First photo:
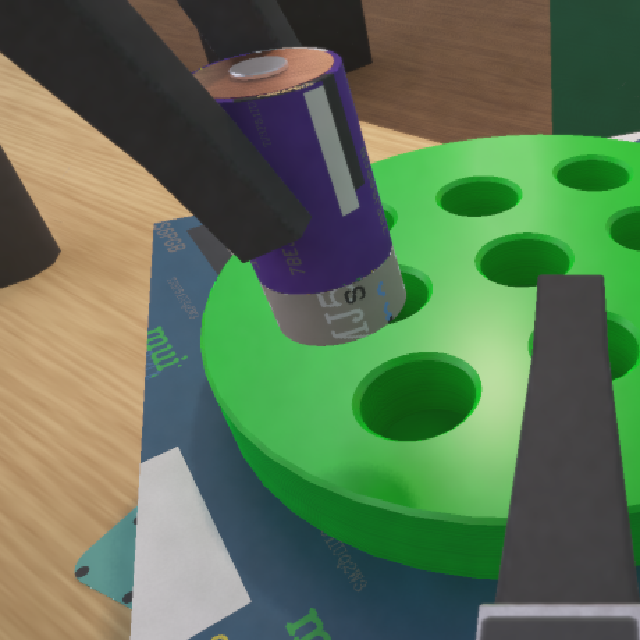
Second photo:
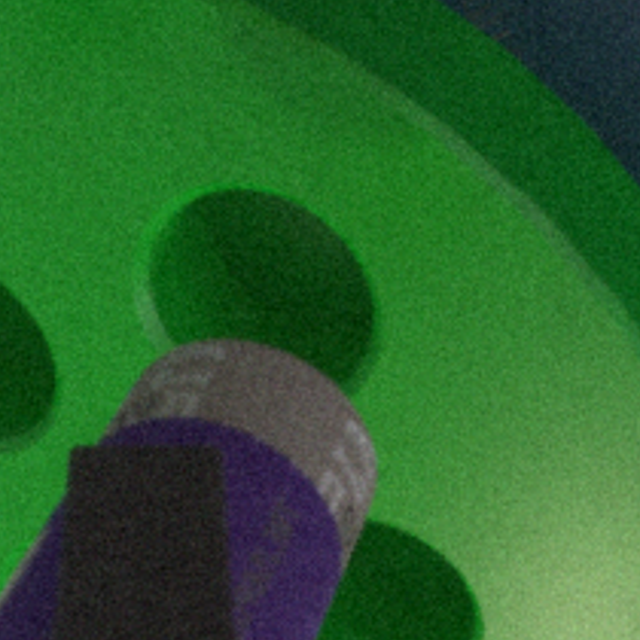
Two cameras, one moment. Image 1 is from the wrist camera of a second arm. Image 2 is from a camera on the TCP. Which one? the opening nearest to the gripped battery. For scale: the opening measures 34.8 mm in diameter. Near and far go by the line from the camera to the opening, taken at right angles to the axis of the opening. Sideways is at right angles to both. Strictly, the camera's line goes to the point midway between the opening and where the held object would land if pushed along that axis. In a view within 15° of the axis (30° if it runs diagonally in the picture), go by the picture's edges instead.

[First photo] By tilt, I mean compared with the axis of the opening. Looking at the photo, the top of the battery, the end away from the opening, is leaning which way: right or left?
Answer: left
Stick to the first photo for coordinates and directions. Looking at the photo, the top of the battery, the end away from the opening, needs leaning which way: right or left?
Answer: right
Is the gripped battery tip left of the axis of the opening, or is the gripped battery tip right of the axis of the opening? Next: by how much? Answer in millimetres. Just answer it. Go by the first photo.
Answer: 14.1 mm left
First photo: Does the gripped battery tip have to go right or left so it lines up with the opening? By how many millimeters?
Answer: 14.1 mm right
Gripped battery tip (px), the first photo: (343,306)
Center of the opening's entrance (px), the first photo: (417,393)
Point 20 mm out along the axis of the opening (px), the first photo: (407,343)
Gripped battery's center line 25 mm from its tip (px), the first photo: (314,223)
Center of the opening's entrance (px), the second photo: (253,308)
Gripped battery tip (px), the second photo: (248,453)
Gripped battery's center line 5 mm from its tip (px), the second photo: (235,477)
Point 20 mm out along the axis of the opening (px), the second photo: (199,384)
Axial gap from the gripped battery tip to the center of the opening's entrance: 36.4 mm
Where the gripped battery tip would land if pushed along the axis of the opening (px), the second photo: (344,303)
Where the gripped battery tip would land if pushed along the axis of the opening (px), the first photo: (370,404)
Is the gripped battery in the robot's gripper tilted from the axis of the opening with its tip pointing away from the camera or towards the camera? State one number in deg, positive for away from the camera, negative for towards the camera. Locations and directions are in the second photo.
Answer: 2
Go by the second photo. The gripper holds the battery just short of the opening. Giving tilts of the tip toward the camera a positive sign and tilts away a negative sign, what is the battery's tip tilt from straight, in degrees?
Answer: -2°
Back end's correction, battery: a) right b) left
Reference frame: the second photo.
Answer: b
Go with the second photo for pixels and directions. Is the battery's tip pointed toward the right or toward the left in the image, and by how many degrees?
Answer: Toward the left, 3°
